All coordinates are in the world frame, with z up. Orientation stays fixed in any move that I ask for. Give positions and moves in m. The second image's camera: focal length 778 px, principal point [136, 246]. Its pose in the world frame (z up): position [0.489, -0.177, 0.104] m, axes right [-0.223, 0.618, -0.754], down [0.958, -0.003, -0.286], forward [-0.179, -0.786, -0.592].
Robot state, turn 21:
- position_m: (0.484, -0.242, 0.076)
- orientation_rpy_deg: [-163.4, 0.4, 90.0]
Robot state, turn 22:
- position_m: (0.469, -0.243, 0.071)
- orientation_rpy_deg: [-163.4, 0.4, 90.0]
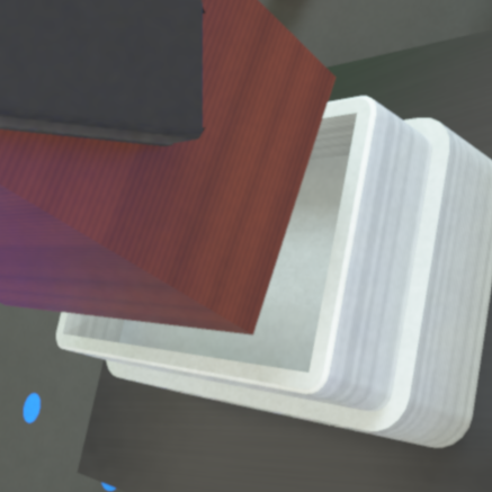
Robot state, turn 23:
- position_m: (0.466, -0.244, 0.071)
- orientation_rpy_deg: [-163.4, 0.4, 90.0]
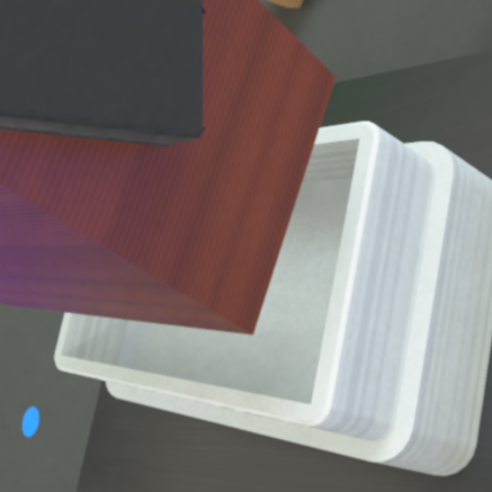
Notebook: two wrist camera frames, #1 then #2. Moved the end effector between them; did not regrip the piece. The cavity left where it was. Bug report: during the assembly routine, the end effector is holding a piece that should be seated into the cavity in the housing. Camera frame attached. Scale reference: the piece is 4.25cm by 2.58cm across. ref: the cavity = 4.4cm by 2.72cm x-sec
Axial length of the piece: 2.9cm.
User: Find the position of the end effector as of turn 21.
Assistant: (0.484, -0.242, 0.076)
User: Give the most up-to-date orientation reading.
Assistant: [-163.4, 0.4, 90.0]
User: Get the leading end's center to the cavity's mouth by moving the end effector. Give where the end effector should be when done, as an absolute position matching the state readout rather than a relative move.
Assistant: (0.469, -0.247, 0.061)
